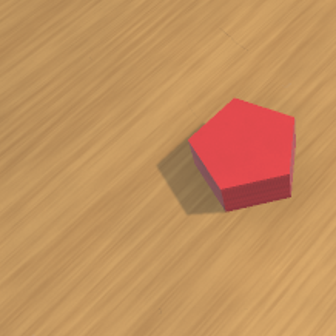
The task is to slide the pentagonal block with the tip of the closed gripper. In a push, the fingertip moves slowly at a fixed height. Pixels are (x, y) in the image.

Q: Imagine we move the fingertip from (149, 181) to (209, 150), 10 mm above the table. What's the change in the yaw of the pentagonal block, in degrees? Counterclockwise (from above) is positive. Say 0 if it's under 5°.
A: -13
